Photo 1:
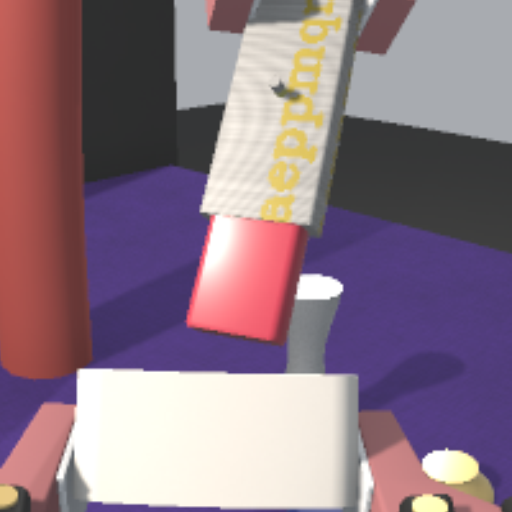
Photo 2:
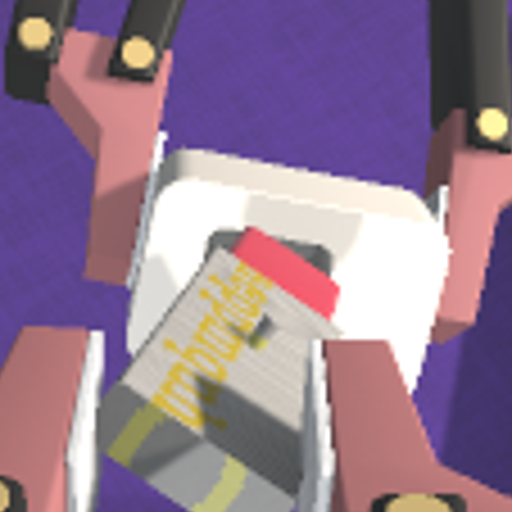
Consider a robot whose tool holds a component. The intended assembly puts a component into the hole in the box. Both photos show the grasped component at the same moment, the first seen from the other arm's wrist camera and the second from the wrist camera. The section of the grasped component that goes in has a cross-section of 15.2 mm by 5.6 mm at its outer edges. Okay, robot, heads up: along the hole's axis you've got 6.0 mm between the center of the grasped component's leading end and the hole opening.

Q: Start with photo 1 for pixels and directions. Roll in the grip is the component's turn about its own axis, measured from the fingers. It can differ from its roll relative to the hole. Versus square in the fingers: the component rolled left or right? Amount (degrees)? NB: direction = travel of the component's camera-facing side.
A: left, 31°
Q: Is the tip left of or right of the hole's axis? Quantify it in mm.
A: left, 1.5 mm
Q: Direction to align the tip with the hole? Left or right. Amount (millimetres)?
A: right, 1.5 mm
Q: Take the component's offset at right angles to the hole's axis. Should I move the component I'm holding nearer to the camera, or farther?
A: I should move it farther.
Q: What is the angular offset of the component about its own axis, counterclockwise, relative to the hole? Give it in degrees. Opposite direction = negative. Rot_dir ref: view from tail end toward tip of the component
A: -21
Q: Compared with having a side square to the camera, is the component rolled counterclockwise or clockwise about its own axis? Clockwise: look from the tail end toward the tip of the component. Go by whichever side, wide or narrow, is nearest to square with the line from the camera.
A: clockwise
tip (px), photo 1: (234, 336)
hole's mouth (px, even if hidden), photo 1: (243, 377)
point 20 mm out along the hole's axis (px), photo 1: (246, 247)
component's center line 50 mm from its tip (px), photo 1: (299, 42)
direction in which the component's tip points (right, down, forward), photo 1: [-0.23, 0.94, -0.26]
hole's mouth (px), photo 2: (268, 264)
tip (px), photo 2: (284, 270)
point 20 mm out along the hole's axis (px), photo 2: (278, 314)
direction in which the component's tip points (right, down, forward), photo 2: [0.21, -0.03, 0.98]
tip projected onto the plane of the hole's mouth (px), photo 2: (281, 256)
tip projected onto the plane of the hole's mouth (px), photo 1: (233, 376)
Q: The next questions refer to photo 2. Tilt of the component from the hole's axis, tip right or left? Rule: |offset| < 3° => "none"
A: right
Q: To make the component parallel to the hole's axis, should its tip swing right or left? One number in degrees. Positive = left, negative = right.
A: 11
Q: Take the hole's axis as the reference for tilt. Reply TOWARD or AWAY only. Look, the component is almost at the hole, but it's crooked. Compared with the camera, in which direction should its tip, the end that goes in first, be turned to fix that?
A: TOWARD
